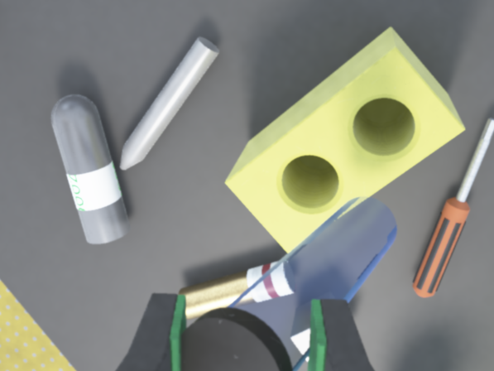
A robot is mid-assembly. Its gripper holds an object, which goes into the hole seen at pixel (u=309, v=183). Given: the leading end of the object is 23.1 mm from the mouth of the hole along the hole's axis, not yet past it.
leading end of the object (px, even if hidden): (367, 224)
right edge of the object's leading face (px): (394, 231)
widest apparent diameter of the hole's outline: 58 px
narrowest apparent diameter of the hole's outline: 53 px
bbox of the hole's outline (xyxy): [280, 156, 339, 210]
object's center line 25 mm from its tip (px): (347, 245)
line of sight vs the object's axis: 24 degrees
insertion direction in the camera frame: [0.23, -0.30, 0.93]
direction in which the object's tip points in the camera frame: [0.48, -0.18, 0.86]
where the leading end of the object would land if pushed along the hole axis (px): (367, 201)
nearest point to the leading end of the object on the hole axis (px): (304, 204)
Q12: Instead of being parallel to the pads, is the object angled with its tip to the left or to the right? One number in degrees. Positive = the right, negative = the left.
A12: 26
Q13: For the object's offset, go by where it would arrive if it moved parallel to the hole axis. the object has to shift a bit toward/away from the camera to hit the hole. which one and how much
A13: toward, 4.7 mm
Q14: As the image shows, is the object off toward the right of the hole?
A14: Yes
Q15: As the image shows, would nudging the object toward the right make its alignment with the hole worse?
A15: Yes
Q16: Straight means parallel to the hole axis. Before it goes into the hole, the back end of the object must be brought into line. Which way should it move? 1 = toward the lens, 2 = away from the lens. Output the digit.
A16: 2
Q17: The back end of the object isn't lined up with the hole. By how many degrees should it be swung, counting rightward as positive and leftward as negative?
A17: +16°
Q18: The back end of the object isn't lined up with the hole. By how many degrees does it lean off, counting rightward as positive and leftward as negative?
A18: -16°
